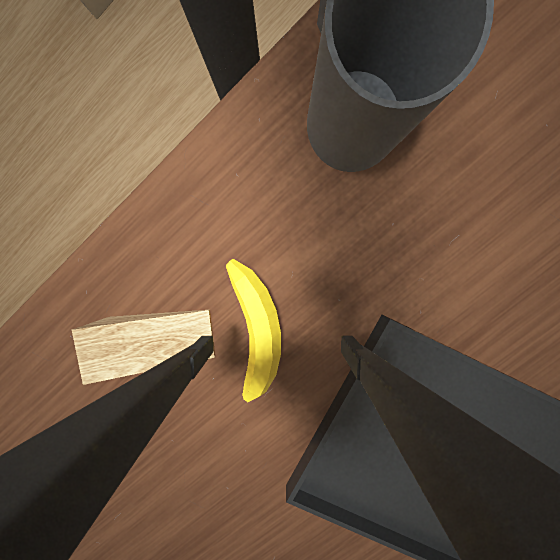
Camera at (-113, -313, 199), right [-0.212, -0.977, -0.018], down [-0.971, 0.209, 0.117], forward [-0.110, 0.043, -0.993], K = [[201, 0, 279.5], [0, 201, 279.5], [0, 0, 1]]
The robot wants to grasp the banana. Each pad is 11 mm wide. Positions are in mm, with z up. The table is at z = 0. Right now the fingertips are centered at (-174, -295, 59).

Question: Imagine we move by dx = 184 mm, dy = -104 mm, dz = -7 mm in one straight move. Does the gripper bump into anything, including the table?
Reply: Yes

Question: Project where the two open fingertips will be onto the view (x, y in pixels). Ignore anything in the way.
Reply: (301, 40) and (447, 36)

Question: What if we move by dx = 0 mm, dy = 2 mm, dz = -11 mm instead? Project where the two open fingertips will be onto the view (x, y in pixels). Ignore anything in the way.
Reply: (215, 338) and (334, 338)

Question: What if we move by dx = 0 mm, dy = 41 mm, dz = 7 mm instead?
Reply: (154, 359) and (286, 359)

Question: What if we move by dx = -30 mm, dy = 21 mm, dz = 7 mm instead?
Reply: (192, 392) and (322, 393)

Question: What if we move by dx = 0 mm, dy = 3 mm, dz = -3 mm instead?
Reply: (210, 342) and (335, 343)

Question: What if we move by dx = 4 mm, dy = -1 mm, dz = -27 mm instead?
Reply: (224, 326) and (332, 326)

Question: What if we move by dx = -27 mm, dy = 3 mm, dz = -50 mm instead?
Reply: (235, 347) and (328, 347)
